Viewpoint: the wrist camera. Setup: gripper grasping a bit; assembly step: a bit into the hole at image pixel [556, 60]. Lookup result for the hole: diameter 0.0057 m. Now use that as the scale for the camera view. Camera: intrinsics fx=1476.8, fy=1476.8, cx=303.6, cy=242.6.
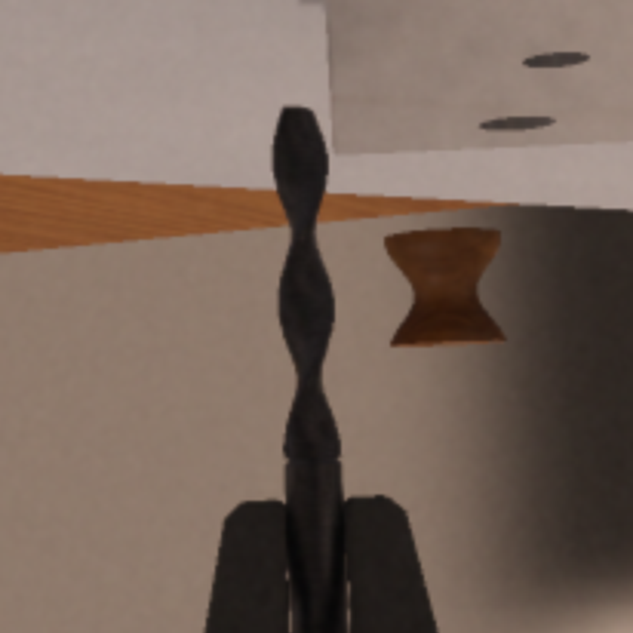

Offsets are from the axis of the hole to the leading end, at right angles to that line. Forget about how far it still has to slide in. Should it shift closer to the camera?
Yes
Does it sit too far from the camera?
Yes.
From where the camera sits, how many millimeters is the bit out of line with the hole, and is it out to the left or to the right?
22.8 mm, to the left
